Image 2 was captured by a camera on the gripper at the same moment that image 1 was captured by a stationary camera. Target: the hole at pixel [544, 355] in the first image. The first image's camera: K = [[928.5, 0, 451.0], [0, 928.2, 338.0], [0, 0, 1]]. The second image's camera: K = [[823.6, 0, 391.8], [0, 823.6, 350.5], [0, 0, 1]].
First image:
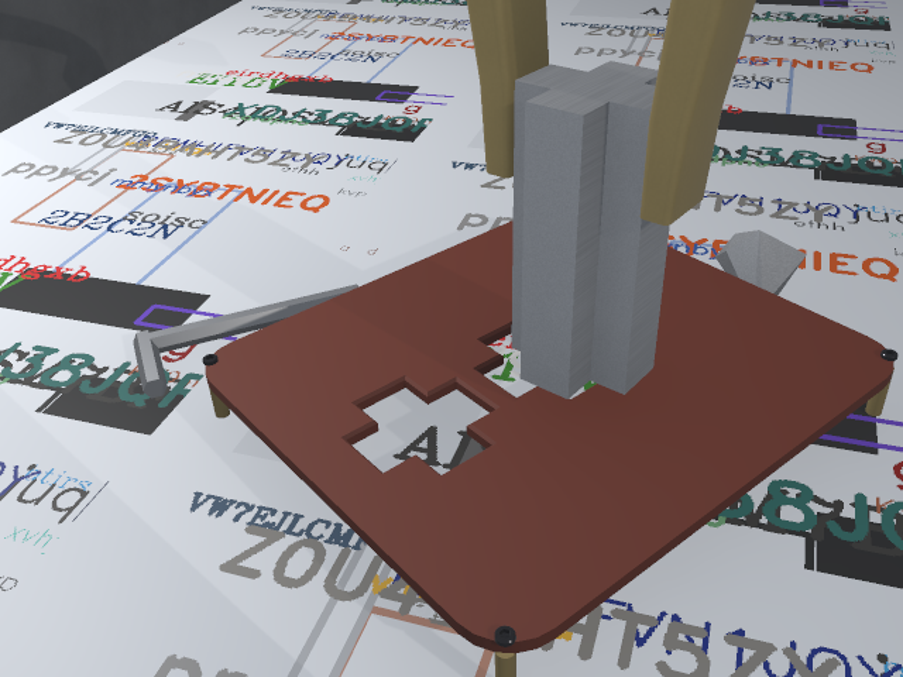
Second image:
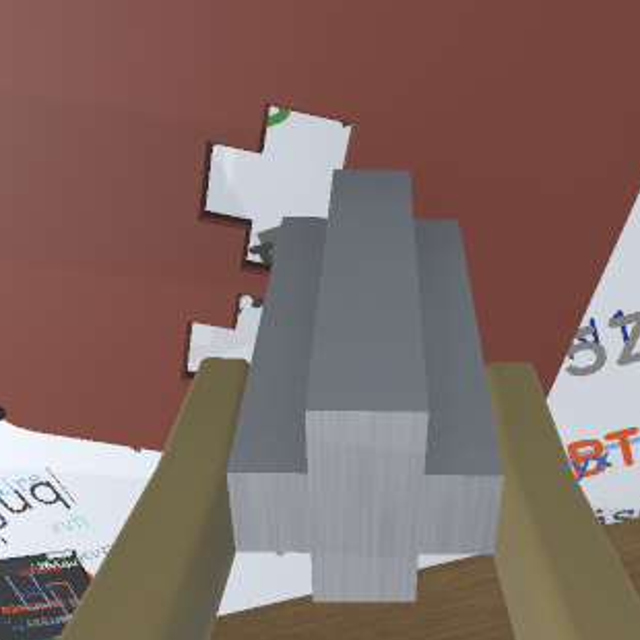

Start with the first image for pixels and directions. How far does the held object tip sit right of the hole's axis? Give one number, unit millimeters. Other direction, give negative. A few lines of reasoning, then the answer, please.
Leading end at [581, 357], hole at [544, 355]
Gap along the axis ≈ 10.8 mm
Pushed straight in, it lands at [579, 385]
Its miss has a component of 35.9 px right
Scale that way ≈ 3.15 px/mm
Offset = 35.9 / 3.15 = 11.4 mm
Answer: +11.4

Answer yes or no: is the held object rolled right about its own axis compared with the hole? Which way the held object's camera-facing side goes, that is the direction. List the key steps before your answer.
Across its leading end, its midline runs from [527, 335] to [639, 381]
Matched to the hole, that would run from [535, 330] to [630, 387]
So it's rolled about 12° right
Answer: Yes

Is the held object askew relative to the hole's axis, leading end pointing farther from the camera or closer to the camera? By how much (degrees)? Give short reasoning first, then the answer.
Leading end at [581, 357]
50 mm back along its center line: [590, 208]
If it were straight, that would be at [588, 209]
The difference has a component of 1.7 px farther from the camera
At about 1.65 px/mm, that's 1.7 / 1.65 = 1.0 mm
Its back end leans asin(1.0 / 50) = 1° that way, so its leading end points closer to the camera
Answer: 1° closer

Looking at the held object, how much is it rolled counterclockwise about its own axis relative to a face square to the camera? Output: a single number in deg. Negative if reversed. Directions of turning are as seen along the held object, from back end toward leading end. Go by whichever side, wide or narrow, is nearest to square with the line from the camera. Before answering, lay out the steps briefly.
Across its leading end, its midline runs from [527, 335] to [639, 381]
Square to the camera, that would run from [515, 353] to [648, 361]
So it's rolled about 31° clockwise
Answer: -31

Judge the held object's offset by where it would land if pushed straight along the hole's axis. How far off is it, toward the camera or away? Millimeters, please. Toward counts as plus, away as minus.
+15.7 mm

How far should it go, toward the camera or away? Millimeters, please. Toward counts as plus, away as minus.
-15.7 mm

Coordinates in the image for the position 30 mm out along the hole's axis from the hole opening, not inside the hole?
[546, 276]

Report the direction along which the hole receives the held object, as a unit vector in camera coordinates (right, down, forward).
[0.04, 0.82, 0.57]

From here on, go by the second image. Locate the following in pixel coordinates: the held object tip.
[370, 251]

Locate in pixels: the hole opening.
[295, 200]

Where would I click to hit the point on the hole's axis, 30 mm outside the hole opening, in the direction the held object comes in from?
[284, 264]

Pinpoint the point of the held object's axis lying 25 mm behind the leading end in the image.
[369, 307]

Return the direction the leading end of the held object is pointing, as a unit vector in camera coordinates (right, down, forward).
[-0.01, -0.57, 0.82]

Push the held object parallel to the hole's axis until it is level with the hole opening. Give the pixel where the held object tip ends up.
[370, 229]
